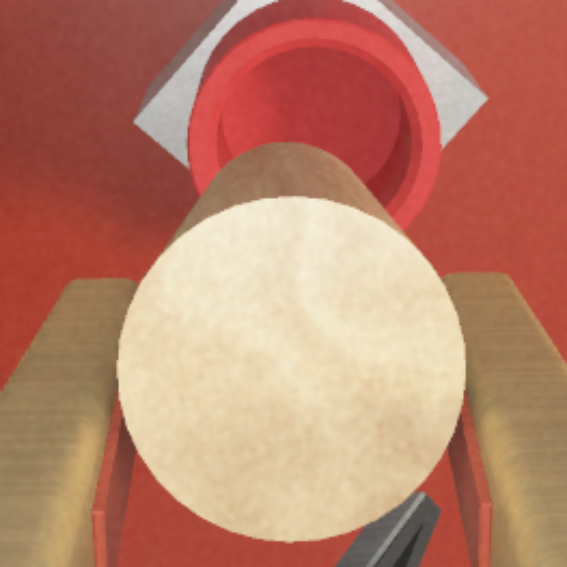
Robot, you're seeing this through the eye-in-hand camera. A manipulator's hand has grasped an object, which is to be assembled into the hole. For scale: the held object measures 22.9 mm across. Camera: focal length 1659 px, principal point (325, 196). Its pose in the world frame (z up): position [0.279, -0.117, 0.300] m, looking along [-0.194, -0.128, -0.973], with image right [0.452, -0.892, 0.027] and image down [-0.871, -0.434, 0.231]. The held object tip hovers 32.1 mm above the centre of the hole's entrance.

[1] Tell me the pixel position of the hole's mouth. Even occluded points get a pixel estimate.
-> (314, 145)
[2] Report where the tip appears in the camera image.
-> (285, 232)
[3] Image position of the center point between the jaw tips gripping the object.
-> (289, 308)
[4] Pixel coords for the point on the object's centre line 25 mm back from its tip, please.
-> (286, 252)
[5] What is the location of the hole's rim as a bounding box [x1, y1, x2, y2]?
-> [216, 48, 412, 240]
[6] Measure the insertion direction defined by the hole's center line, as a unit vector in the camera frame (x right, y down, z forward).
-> [-0.03, -0.23, 0.97]
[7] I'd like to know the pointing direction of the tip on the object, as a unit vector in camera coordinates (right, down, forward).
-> [-0.03, -0.07, 1.00]
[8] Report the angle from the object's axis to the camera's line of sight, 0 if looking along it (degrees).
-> 5°
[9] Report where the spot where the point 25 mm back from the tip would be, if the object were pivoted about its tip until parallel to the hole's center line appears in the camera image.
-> (286, 288)
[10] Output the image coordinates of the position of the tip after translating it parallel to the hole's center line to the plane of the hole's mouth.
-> (284, 176)
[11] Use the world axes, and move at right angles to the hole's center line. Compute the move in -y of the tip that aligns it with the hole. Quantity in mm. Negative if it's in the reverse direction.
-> 1.8
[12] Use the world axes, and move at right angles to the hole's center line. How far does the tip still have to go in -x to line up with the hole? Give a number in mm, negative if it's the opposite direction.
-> -6.0
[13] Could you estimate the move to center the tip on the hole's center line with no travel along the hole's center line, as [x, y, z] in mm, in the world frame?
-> [6.0, -1.8, 0.0]
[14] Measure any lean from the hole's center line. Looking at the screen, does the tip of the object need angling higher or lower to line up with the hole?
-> Higher
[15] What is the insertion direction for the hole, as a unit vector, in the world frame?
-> [0.00, 0.00, -1.00]
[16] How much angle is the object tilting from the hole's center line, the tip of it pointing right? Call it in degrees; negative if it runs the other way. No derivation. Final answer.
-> 0
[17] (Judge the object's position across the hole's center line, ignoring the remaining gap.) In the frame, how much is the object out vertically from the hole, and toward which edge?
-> 4.5 mm, toward the bottom edge
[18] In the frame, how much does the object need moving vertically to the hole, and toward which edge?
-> 4.5 mm, toward the top edge
